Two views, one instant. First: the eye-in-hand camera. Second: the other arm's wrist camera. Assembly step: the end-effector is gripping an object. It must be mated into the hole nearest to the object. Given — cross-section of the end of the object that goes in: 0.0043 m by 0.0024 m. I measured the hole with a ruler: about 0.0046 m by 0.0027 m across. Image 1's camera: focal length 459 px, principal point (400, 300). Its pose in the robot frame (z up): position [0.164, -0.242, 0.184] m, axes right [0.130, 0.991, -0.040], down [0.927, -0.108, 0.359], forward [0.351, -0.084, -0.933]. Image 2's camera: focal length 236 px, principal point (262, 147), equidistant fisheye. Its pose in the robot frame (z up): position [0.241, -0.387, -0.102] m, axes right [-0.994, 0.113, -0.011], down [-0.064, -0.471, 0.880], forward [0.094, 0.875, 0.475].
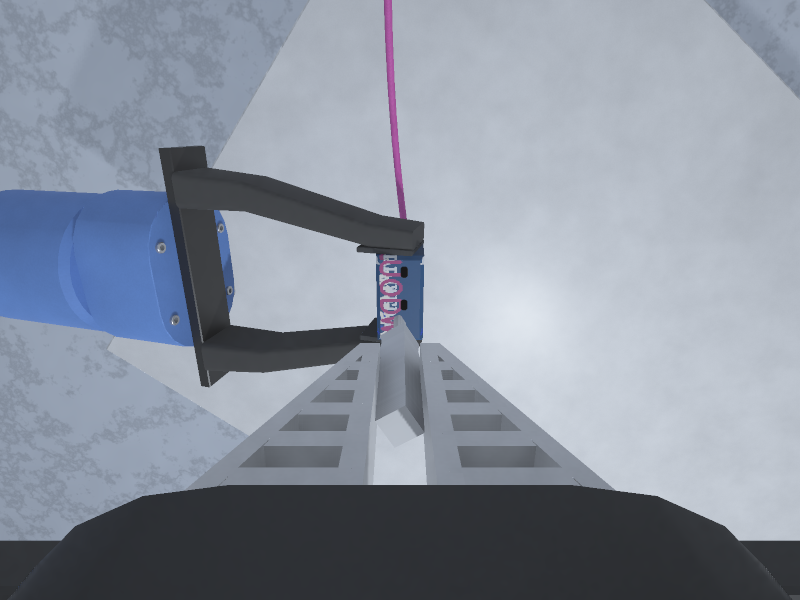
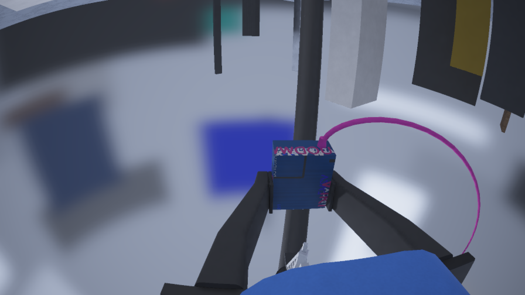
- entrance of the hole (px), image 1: (404, 272)
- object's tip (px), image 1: (400, 321)
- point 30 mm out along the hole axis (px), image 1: (402, 299)
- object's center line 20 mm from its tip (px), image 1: (400, 353)
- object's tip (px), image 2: (305, 243)
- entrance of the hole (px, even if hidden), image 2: (312, 199)
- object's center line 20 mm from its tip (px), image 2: (302, 255)
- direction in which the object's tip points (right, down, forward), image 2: [0.00, -0.86, -0.51]
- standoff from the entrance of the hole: 5.25 cm
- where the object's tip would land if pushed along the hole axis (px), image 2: (315, 199)
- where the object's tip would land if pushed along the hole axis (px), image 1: (403, 267)
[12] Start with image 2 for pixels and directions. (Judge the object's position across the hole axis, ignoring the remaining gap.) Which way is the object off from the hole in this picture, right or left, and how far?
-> Right, 1.7 mm
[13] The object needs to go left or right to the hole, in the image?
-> Left
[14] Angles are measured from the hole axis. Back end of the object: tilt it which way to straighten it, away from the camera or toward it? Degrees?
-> Toward the camera, 2°
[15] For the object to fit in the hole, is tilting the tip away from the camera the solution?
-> Yes
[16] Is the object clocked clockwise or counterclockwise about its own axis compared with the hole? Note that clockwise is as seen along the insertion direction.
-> counterclockwise
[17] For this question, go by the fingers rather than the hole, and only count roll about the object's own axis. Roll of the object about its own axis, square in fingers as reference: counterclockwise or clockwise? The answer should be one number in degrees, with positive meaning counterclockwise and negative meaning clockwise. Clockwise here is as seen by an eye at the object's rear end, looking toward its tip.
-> 31
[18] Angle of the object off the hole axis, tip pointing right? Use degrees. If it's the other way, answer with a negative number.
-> 0
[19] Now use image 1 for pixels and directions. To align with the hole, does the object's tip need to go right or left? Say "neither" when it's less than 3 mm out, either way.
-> neither
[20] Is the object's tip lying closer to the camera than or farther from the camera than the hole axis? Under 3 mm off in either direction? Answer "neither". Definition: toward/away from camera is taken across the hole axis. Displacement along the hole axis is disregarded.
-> neither
